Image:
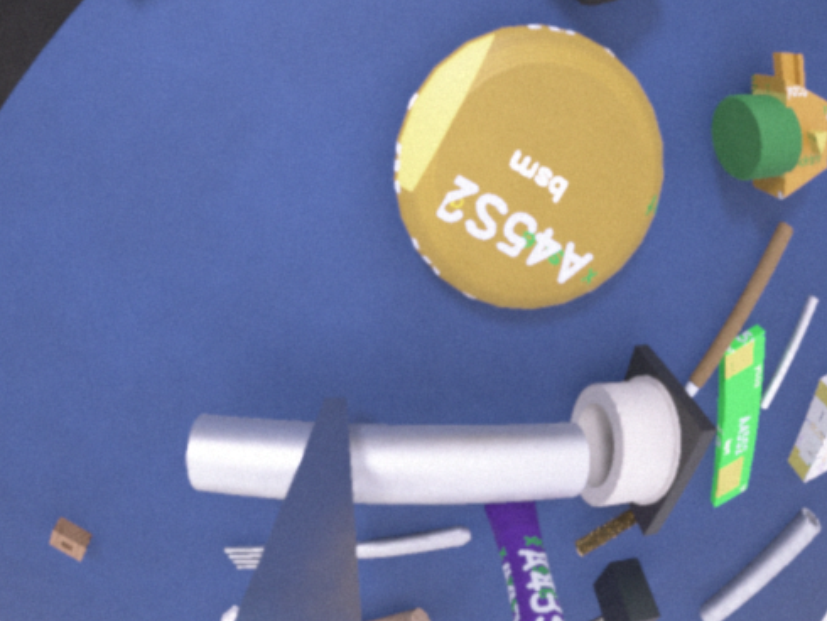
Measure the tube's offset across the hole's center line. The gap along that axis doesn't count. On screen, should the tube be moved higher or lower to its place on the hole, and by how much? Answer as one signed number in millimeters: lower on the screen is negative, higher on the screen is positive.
+4.2 mm

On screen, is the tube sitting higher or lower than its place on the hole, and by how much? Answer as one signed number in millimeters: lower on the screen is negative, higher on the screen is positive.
-4.2 mm

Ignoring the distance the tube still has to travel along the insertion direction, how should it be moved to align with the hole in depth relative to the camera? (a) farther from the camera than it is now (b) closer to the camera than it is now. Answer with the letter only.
a
